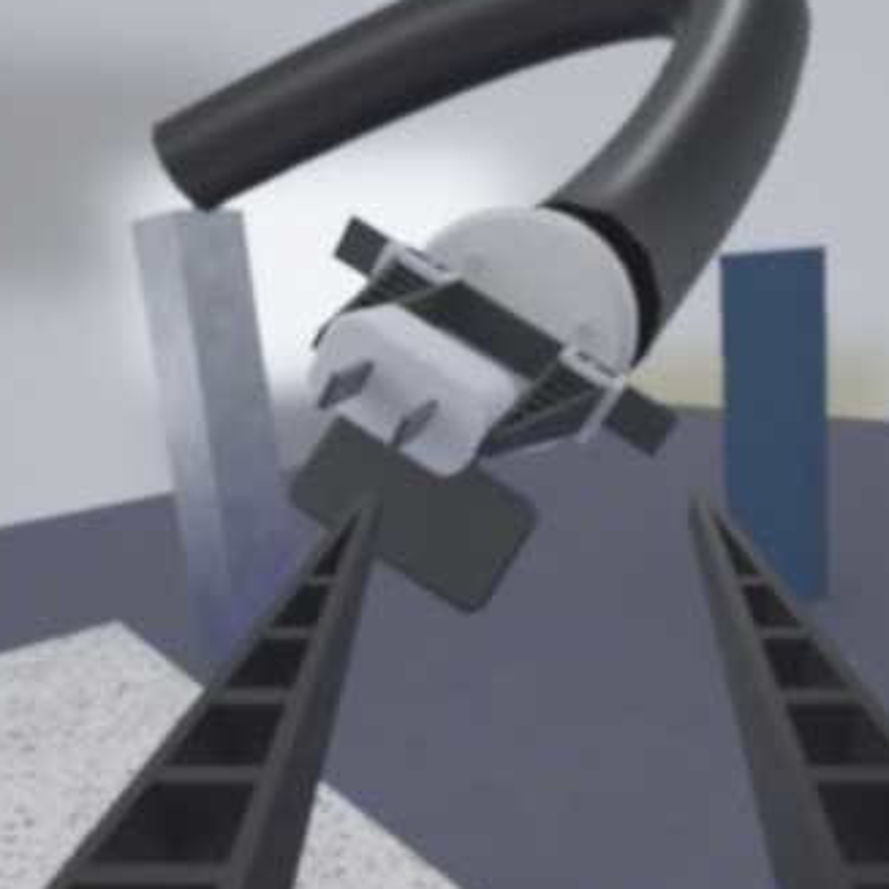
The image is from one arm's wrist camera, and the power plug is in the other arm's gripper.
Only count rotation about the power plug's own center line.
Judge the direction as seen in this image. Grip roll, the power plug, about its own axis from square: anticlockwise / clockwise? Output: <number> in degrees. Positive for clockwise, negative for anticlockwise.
0

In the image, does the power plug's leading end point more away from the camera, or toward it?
Toward
